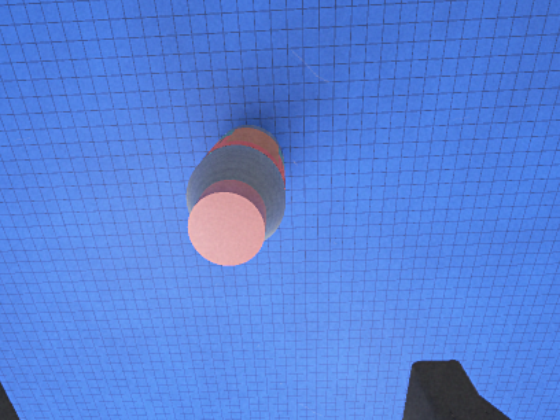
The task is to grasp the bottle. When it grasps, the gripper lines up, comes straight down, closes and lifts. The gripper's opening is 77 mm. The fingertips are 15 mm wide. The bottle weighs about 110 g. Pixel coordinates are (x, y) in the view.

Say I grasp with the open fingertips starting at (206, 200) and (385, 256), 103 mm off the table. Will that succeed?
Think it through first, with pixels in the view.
Way in: a finger hits the bottle at (193, 232).
Answer: No
